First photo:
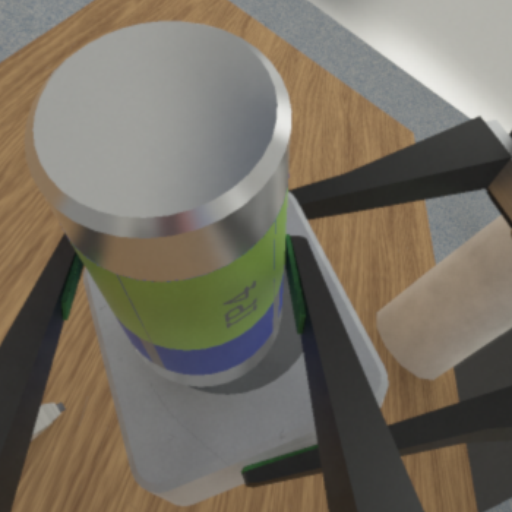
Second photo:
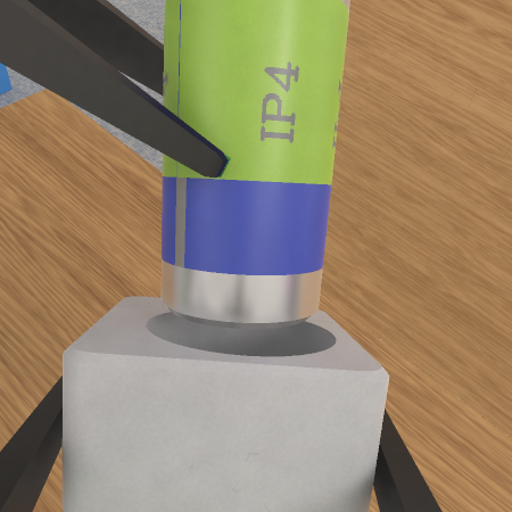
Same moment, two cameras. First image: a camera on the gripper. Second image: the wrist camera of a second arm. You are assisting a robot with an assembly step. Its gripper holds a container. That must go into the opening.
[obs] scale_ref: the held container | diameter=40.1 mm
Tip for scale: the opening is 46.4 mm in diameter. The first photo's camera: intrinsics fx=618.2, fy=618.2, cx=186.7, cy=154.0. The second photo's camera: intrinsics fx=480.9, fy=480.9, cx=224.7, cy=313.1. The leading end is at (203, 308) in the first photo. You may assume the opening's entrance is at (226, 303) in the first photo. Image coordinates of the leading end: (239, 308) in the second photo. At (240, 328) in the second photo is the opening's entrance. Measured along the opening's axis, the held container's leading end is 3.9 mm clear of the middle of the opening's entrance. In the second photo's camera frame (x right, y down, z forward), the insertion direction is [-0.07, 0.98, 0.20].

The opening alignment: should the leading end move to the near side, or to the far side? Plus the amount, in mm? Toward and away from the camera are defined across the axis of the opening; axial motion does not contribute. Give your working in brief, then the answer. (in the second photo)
The second photo: leading end at (239, 308), opening at (240, 328)
The first photo: leading end at (203, 308), opening at (226, 303)
Let g be the gap along the axis, d the offset away from the second photo's camera, and s the offset to the right in the second photo
s ≈ -0.8 mm
In the second photo it looks 5.2 mm out along the axis: 0.97 g + 0.23 d = 5.2
In the first photo it looks -6.1 mm across the axis (right is positive): -1.0 d + 0.02 s = -6.1
Solving: g = 3.9 mm, d = 6.1 mm
Final answer: Near side, 6.1 mm
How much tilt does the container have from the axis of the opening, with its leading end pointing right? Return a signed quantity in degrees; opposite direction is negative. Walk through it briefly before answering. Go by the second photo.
Leading end at (239, 308)
50 mm back along its center line: (251, 98)
If it were straight, that would be at (256, 101)
The difference has a component of 5.1 px left
At about 4.28 px/mm, that's 5.1 / 4.28 = 1.2 mm
Its rear end leans asin(1.2 / 50) = 1° that way, so its leading end points right
Final answer: +1
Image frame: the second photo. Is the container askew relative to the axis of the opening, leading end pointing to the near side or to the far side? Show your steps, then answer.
If it were straight, the container would be seen about 79° from end-on
It's seen about 75° from end-on
Its rear end leans 79 - 75 = 4° to the near side, so its leading end points to the far side
Final answer: Far side
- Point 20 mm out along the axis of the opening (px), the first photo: (216, 272)
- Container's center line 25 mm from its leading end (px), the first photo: (193, 269)
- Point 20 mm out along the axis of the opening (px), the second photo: (247, 247)
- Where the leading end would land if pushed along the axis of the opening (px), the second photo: (237, 322)
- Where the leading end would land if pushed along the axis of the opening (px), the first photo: (205, 313)
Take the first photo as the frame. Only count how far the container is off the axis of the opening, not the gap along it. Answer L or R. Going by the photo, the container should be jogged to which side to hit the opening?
R
